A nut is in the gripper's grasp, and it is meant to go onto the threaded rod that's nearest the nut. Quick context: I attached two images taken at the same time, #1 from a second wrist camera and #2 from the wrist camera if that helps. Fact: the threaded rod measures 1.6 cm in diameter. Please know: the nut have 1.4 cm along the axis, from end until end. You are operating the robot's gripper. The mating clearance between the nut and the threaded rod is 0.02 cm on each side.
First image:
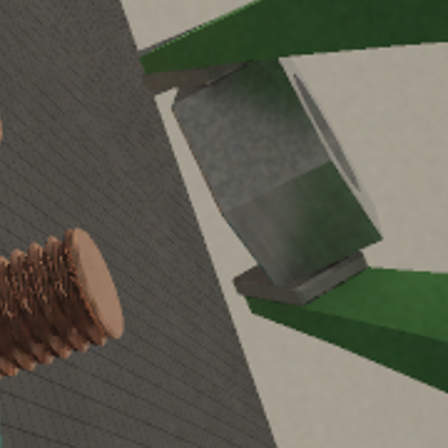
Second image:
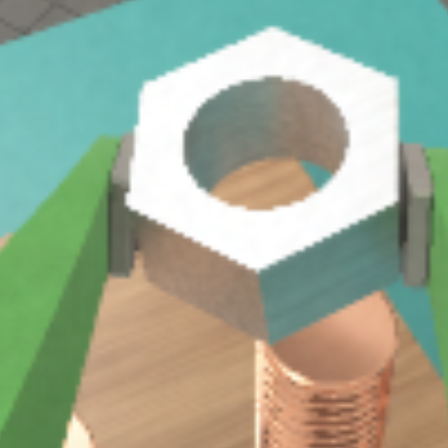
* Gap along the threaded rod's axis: 19.6 mm
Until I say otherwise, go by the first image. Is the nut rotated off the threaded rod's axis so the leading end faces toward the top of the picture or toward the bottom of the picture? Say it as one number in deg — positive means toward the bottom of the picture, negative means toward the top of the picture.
6
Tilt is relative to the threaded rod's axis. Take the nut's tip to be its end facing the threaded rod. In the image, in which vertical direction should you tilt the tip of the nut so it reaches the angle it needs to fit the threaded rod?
Up
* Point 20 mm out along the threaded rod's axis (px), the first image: [248, 228]
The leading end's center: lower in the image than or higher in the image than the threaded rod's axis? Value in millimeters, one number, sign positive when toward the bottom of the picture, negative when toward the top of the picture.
-6.2
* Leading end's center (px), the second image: [277, 221]
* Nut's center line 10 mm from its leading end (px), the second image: [268, 163]
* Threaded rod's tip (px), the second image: [329, 326]
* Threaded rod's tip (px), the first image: [100, 281]
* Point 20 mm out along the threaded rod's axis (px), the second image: [339, 222]
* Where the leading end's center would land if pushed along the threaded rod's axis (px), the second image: [272, 324]
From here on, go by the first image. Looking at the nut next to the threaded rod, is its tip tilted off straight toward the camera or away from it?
Its tip is tilted off away from the camera.
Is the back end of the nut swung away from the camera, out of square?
No
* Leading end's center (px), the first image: [225, 183]
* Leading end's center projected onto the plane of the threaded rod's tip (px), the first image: [80, 238]
